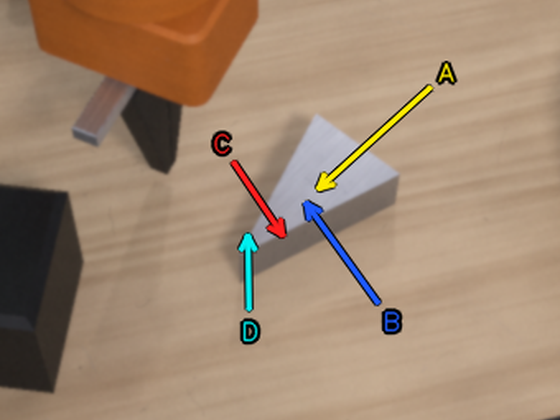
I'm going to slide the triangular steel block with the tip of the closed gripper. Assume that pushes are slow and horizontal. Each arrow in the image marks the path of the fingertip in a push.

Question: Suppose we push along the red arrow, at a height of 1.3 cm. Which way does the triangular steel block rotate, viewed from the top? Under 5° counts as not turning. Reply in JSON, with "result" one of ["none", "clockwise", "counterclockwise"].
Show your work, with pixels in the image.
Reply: The push goes from (234, 162) to (282, 234).
In the image, it goes mostly down.
The center of mass is at (318, 194). Projected to the push's height, it's at (318, 188).
The push's line passes left of the center of mass.
Pushing down, left of the center of mass, turns it counterclockwise.
Answer: {"result": "counterclockwise"}
